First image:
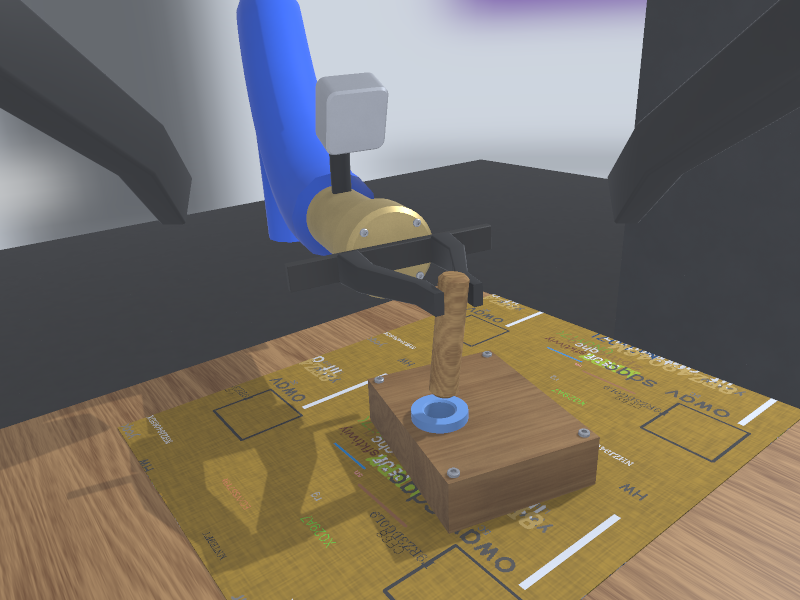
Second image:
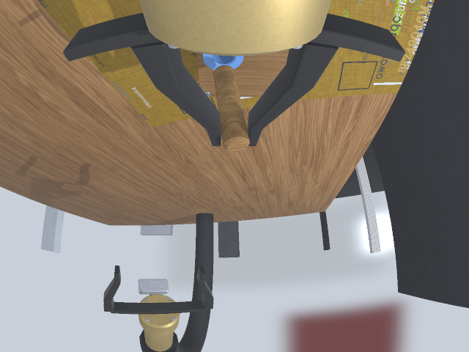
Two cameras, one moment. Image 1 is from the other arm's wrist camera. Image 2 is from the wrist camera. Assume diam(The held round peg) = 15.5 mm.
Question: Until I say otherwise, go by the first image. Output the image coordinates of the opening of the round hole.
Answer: (439, 408)

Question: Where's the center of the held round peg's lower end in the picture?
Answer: (443, 393)

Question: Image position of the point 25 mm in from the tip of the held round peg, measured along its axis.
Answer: (447, 349)

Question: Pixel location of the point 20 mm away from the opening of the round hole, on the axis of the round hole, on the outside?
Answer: (438, 376)

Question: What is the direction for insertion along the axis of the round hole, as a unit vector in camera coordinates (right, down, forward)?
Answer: [0.04, 0.93, 0.38]

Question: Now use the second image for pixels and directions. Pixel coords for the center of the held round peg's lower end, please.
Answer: (223, 71)

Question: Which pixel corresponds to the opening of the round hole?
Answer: (223, 56)

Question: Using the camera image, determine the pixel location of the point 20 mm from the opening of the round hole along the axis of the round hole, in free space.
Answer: (223, 73)

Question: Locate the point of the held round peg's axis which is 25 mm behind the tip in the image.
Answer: (227, 95)

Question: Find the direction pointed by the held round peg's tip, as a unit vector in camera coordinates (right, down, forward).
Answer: [-0.14, -0.91, 0.38]

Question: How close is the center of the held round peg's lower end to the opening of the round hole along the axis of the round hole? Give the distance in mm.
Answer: 12.0 mm

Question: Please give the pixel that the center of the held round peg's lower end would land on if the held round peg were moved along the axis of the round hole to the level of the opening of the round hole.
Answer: (223, 61)

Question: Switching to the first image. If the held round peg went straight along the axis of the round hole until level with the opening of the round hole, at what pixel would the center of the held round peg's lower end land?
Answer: (443, 412)

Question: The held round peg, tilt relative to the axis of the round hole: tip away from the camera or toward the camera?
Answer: Toward

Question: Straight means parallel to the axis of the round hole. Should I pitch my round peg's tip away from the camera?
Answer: Yes.

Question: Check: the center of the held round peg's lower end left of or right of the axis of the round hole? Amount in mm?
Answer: Right, 2.2 mm

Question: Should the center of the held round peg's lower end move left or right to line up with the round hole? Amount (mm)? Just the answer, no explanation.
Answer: Left, 2.2 mm

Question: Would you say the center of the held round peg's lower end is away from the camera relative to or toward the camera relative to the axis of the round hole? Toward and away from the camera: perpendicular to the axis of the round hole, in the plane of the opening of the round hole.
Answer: Toward

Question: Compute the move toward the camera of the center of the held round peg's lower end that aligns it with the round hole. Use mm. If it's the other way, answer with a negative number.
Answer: -4.2

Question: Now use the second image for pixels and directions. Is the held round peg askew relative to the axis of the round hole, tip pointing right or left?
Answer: Left

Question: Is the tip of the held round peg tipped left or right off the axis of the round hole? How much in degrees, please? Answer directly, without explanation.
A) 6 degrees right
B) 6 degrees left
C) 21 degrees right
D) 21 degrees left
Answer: B
